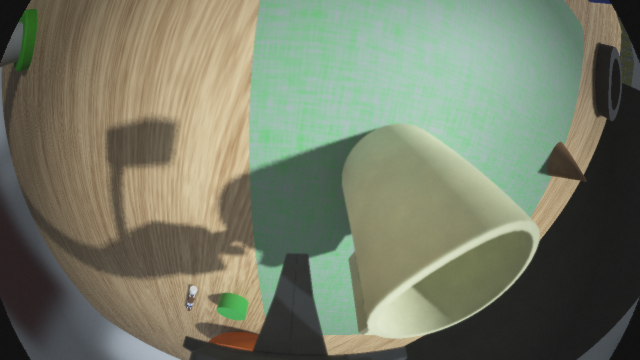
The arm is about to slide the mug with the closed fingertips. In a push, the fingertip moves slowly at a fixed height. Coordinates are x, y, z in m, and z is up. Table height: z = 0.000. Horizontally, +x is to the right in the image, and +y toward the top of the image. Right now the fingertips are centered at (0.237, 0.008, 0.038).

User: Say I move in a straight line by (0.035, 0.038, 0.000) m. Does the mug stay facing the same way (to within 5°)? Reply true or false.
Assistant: false

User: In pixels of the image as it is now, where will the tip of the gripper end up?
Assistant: (366, 201)

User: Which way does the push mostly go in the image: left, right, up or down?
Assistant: right

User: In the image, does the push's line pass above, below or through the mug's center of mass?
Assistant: Above it

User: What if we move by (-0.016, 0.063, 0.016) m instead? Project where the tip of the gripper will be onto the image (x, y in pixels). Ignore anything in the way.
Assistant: (239, 173)

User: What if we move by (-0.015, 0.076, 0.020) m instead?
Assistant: (232, 142)

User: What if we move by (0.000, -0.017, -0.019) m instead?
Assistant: (301, 249)

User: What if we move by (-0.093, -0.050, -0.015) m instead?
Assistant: (199, 271)

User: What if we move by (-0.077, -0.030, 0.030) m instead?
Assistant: (187, 308)
